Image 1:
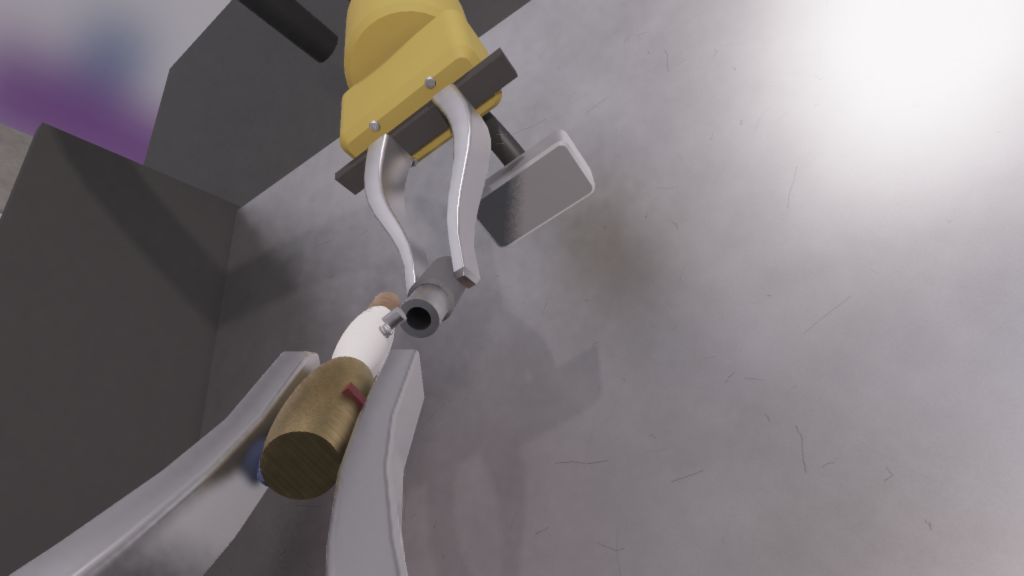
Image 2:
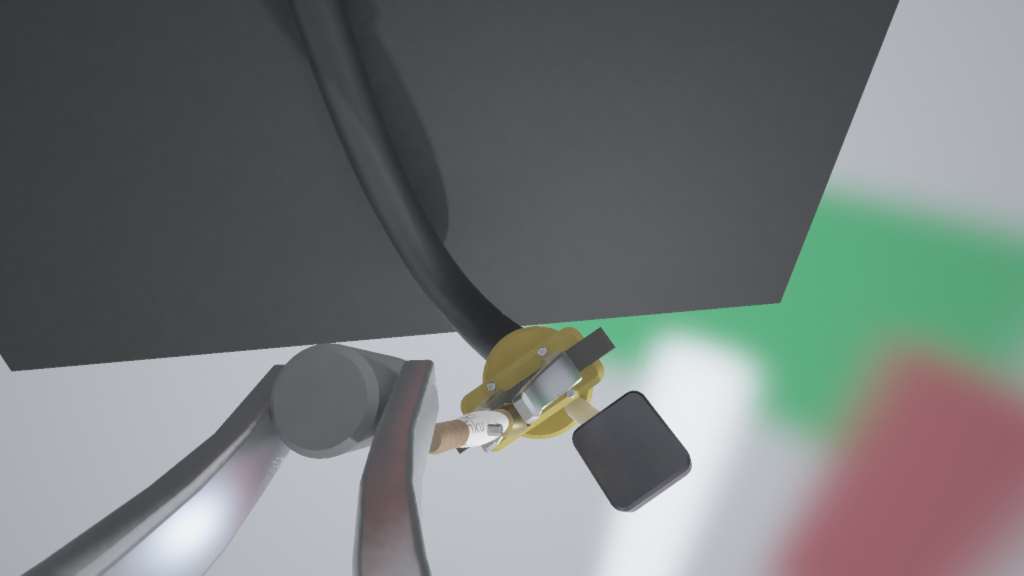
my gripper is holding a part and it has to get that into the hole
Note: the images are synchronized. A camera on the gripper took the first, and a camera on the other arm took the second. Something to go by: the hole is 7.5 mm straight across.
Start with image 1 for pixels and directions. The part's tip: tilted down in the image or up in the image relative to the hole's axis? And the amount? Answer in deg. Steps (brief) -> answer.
Tip at (387, 303)
50 mm back along its center line: (344, 385)
If it were straight, that would be at (281, 418)
The difference has a component of 31.6 px up in the image
At about 5.44 px/mm, that's 31.6 / 5.44 = 5.8 mm
Its back end leans asin(5.8 / 50) = 7° that way, so its tip points down in the image
So: 7 deg down

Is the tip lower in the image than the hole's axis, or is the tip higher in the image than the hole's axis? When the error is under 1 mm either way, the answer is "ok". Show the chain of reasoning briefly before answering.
Tip at (387, 303), hole at (418, 318)
Gap along the axis ≈ 12.2 mm
Pushed straight in, it lands at (402, 287)
Its miss has a component of 30.7 px up in the image
Scale that way ≈ 3.25 px/mm
Offset = 30.7 / 3.25 = 9.4 mm
So: Higher

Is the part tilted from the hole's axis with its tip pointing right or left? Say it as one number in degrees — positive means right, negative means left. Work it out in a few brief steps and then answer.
Tip at (387, 303)
50 mm back along its center line: (344, 385)
If it were straight, that would be at (281, 418)
The difference has a component of 63.1 px right
At about 5.99 px/mm, that's 63.1 / 5.99 = 10.5 mm
Its back end leans asin(10.5 / 50) = 12° that way, so its tip points left
So: -12
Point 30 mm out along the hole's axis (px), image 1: (381, 370)
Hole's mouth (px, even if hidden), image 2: (408, 396)
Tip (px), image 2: (430, 440)
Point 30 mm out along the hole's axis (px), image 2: (440, 395)
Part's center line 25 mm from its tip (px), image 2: (472, 429)
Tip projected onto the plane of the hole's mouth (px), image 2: (416, 445)
